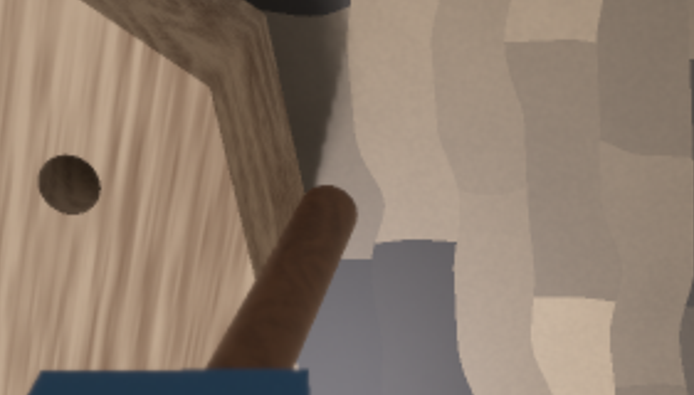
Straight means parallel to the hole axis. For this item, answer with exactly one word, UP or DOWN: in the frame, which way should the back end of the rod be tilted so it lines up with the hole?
DOWN

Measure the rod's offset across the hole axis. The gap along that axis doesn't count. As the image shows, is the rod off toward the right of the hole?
Yes

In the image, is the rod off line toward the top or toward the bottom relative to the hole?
Toward the top

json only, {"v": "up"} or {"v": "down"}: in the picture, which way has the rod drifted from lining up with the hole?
{"v": "up"}

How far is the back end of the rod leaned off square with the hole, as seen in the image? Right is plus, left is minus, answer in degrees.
-2.2°

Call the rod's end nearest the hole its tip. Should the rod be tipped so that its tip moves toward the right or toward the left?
Its tip should move toward the left.
